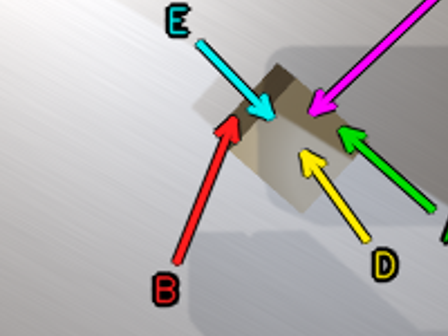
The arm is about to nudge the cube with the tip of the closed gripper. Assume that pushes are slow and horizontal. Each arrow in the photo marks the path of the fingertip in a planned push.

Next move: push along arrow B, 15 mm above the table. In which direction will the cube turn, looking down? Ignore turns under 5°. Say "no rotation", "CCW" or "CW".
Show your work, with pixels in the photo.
The push goes from (177, 261) to (233, 119).
In the photo, it goes mostly up.
The center of mass is at (289, 136).
The push's line passes left of the center of mass.
Pushing up, left of the center of mass, turns it clockwise.
Answer: CW
